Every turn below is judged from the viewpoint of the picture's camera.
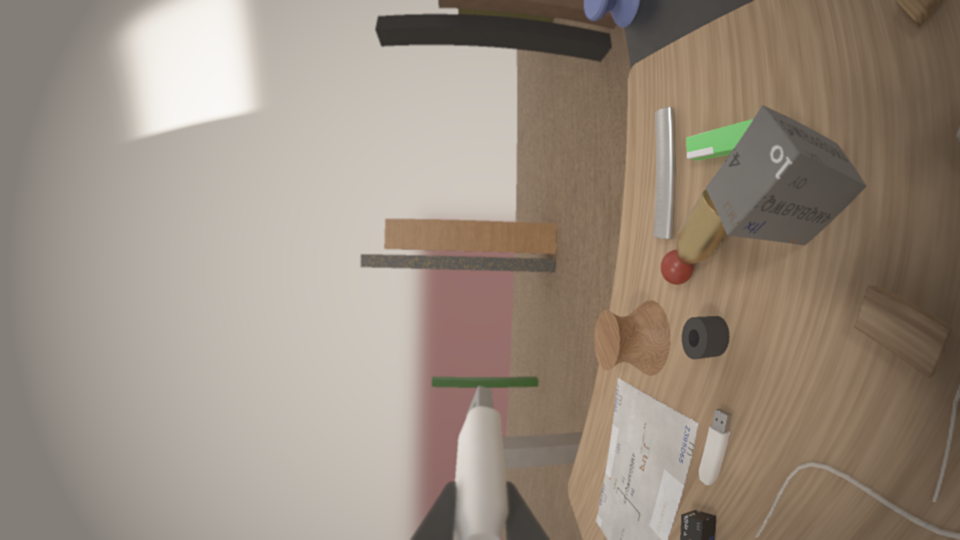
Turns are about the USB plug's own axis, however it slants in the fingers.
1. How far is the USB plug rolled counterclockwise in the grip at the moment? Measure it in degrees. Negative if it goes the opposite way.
-18
